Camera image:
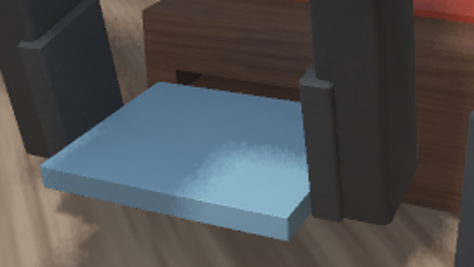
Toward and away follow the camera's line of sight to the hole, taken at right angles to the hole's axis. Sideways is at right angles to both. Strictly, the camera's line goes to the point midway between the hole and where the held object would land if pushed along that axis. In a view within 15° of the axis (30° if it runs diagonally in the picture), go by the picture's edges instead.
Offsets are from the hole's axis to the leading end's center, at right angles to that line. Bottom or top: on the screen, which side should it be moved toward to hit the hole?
bottom
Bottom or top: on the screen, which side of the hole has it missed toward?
top
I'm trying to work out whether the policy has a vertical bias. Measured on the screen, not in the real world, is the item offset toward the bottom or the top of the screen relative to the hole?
Top
